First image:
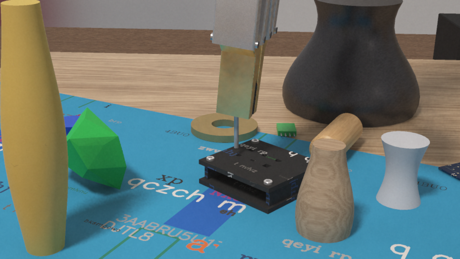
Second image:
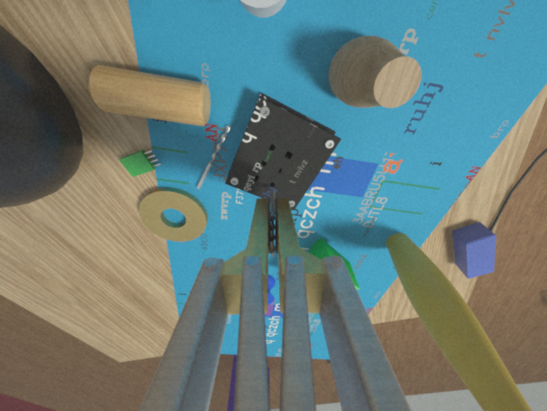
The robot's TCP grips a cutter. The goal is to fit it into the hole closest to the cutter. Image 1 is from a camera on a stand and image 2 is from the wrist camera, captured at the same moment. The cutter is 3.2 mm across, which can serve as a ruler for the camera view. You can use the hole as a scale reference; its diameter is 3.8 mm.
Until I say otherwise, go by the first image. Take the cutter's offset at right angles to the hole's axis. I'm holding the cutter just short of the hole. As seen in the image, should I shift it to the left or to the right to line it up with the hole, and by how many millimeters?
To the right, 2 mm
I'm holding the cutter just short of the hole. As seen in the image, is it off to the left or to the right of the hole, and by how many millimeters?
To the left, 2 mm
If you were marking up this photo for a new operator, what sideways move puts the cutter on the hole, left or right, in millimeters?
Right, 2 mm
